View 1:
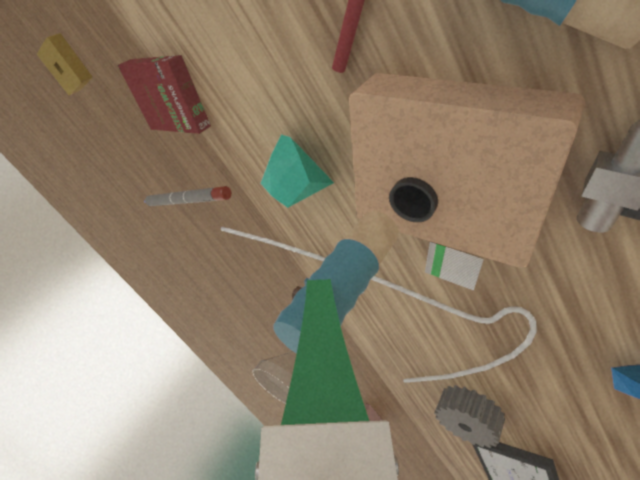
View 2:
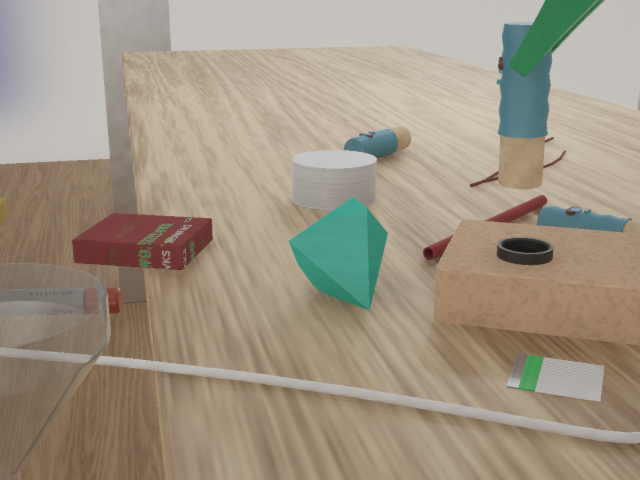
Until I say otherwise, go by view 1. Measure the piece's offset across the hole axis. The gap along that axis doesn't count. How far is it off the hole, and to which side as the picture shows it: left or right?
5.5 mm to the left
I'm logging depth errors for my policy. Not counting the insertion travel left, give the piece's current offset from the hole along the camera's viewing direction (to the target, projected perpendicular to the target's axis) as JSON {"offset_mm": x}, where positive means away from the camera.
{"offset_mm": -1.6}
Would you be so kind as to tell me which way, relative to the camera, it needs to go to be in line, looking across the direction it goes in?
Away from the camera
